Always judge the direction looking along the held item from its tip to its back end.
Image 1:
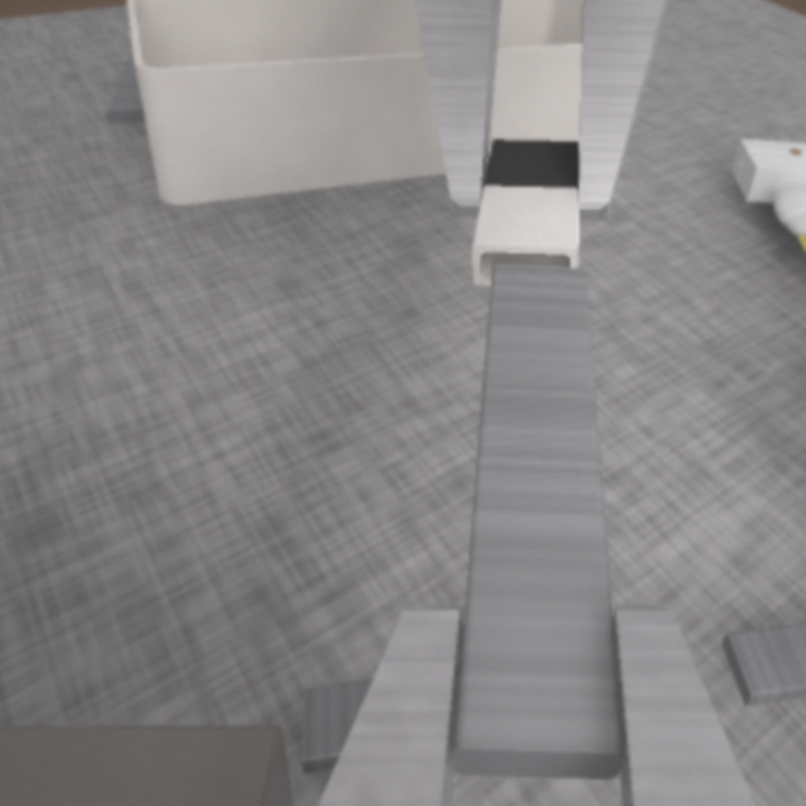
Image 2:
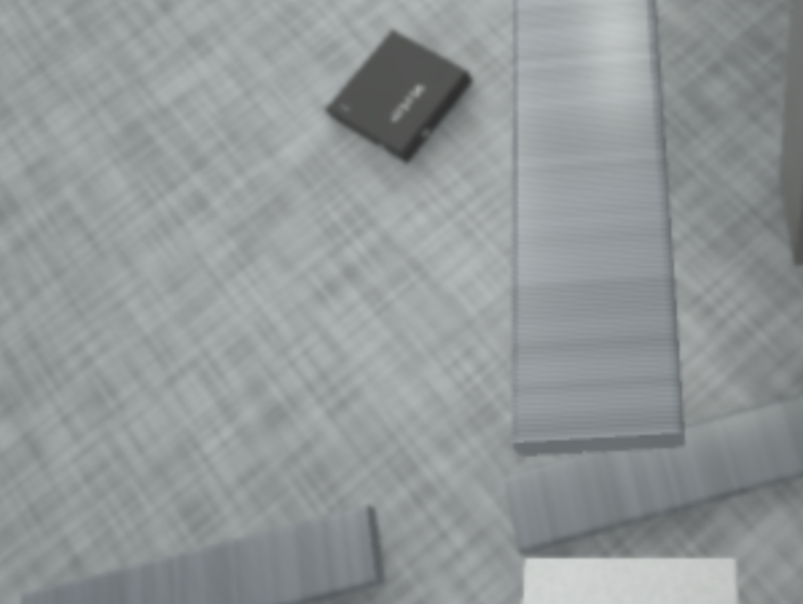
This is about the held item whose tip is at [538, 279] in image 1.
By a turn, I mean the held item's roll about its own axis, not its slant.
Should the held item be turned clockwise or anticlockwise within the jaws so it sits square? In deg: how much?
3.8° clockwise
